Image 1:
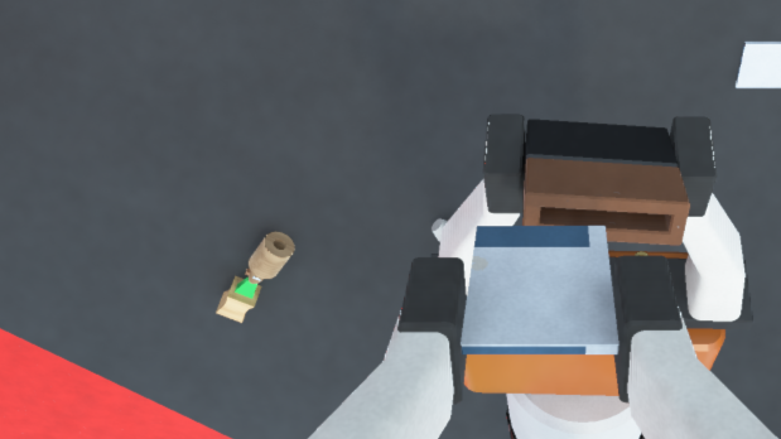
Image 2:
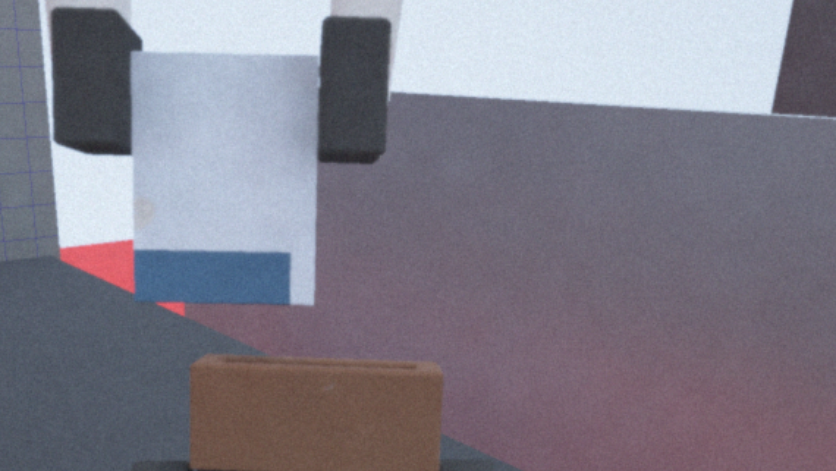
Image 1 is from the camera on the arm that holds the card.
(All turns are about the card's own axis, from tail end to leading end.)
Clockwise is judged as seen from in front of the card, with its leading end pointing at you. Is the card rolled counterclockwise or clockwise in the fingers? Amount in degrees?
0°
